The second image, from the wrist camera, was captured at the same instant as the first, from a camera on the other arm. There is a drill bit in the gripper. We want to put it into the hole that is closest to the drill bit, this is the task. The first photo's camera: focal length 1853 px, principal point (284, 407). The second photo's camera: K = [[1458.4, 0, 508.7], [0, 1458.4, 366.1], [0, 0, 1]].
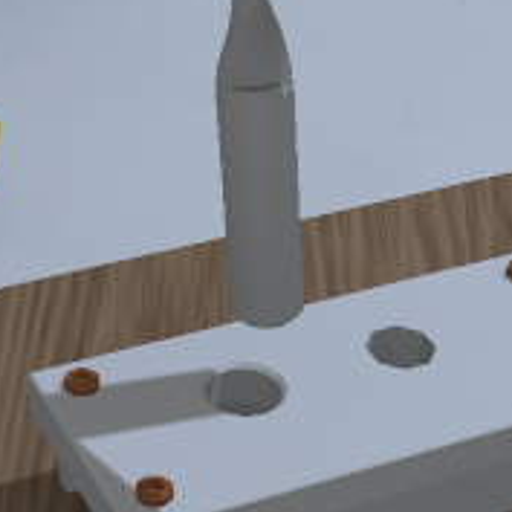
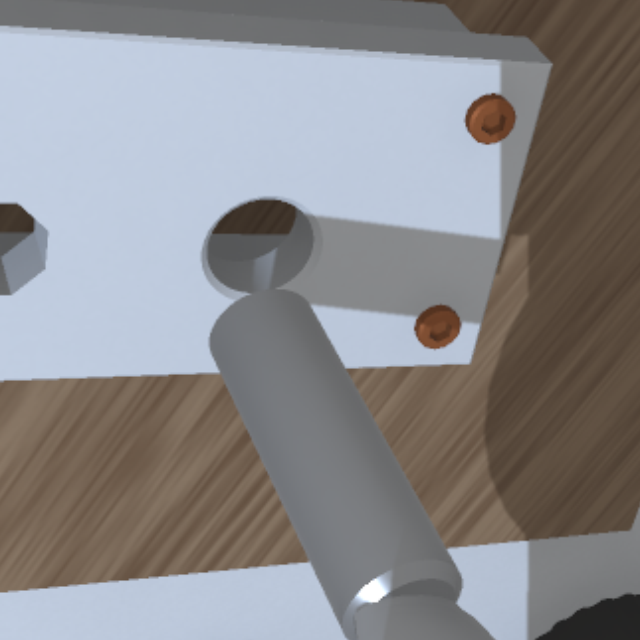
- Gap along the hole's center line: 11.0 mm
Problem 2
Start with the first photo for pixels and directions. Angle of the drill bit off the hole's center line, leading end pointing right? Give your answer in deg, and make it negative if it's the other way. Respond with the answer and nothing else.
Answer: 6.5
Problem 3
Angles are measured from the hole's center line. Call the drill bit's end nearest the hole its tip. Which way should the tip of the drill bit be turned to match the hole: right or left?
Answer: Left
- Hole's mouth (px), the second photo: (262, 250)
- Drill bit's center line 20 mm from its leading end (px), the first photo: (259, 177)
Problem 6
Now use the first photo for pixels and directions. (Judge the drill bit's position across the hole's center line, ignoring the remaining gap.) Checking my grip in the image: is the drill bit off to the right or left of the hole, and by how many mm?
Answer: Right, 2.4 mm
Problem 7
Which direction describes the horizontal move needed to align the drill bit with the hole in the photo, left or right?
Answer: Left
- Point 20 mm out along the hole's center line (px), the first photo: (252, 264)
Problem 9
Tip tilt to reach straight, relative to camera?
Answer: 2.6° away from the camera.
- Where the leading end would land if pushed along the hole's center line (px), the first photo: (263, 378)
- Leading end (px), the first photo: (268, 312)
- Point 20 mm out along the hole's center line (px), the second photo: (327, 375)
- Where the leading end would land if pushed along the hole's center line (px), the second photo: (227, 259)
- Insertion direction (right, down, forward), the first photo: [-0.07, 0.78, 0.63]
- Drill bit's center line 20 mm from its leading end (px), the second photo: (341, 485)
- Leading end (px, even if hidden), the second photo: (258, 325)
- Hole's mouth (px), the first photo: (244, 388)
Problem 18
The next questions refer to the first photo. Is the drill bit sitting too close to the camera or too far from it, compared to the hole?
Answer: Too far
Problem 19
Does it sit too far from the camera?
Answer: Yes.
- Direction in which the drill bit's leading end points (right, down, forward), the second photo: [-0.43, -0.64, 0.63]
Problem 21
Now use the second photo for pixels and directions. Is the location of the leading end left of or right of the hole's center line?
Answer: Left
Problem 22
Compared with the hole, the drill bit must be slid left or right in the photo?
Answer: Right
